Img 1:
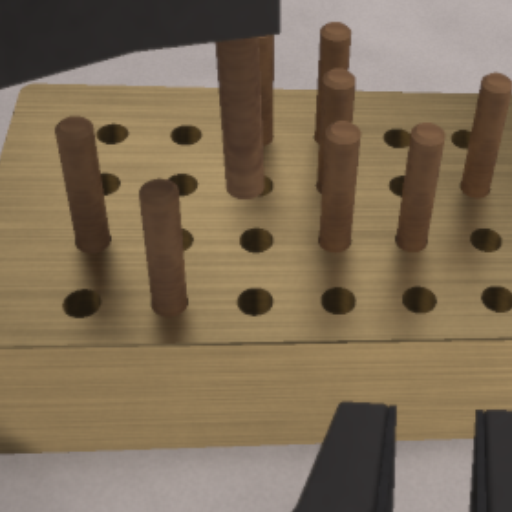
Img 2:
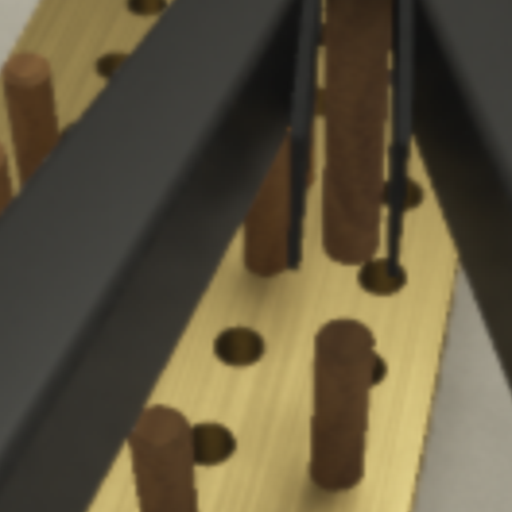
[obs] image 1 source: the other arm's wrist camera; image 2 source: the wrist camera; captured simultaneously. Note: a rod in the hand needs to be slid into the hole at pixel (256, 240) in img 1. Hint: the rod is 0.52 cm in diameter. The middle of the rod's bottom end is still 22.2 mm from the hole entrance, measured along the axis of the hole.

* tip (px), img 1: (245, 190)
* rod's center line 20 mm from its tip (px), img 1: (238, 74)
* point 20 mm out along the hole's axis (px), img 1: (256, 148)
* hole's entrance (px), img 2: (239, 346)
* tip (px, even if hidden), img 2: (350, 248)
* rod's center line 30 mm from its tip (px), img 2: (358, 22)
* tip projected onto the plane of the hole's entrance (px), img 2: (342, 375)
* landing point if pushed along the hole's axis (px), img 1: (246, 293)
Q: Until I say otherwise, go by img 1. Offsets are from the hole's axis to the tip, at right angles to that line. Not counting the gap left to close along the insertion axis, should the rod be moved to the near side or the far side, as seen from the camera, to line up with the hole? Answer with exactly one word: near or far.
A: far
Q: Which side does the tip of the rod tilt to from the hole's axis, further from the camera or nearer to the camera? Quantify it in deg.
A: nearer, 1 degree
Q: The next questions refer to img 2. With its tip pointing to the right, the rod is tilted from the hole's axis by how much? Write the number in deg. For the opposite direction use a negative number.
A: 1
